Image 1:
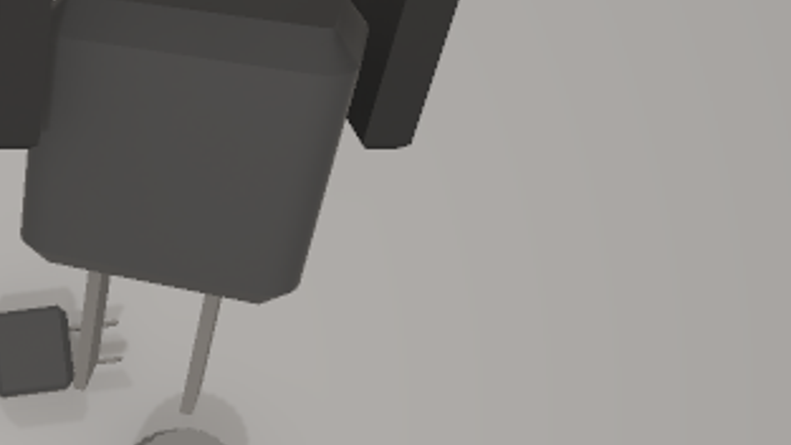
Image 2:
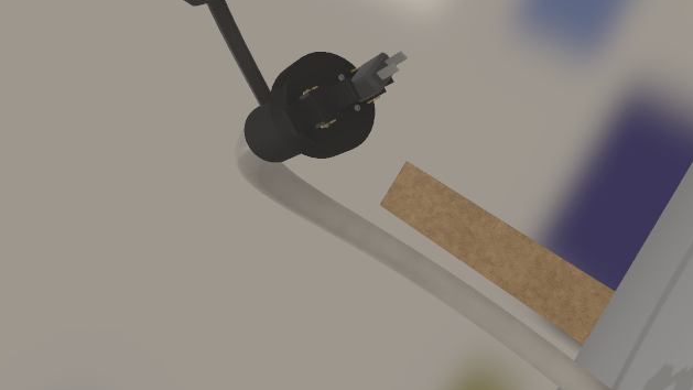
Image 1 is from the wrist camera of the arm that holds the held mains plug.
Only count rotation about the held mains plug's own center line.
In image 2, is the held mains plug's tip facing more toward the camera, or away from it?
toward

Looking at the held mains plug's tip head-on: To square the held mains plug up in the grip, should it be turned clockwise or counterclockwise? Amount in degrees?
21° clockwise

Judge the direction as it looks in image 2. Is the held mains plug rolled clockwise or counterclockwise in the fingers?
counterclockwise
